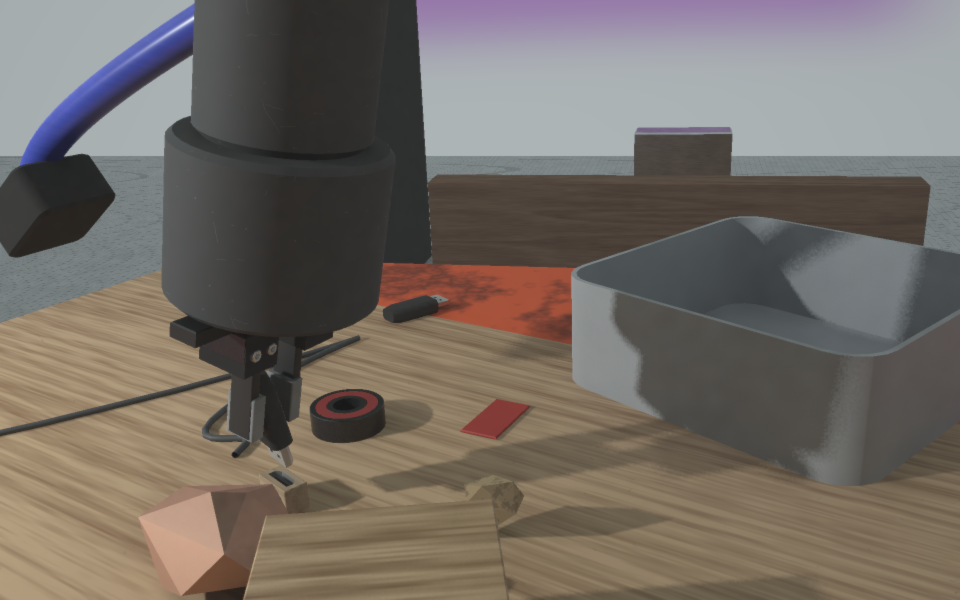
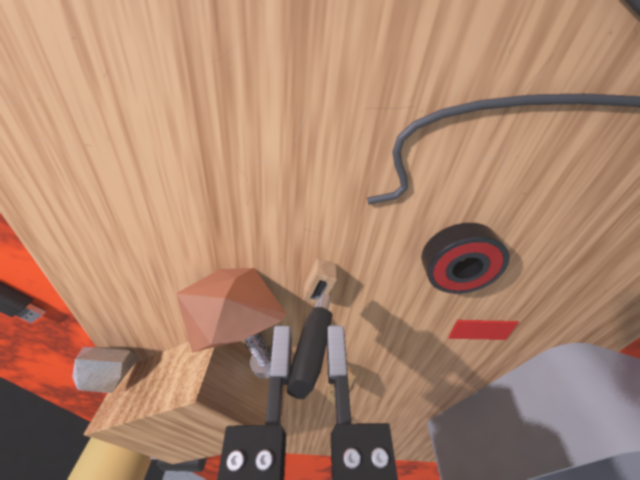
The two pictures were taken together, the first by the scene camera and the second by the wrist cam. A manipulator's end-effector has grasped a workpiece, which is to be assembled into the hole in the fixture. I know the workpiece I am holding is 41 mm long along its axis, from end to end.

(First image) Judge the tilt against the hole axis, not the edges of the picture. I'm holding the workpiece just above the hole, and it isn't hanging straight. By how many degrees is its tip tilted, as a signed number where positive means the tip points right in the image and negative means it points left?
10°

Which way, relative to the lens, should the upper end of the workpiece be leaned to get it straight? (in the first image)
Away from the lens

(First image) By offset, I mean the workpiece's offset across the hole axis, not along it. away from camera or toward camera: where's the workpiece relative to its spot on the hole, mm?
away from camera, 1.1 mm

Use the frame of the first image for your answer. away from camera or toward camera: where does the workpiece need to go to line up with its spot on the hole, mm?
toward camera, 1.1 mm

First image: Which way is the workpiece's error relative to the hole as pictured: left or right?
Right

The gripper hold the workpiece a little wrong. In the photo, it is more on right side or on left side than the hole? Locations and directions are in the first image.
Right side
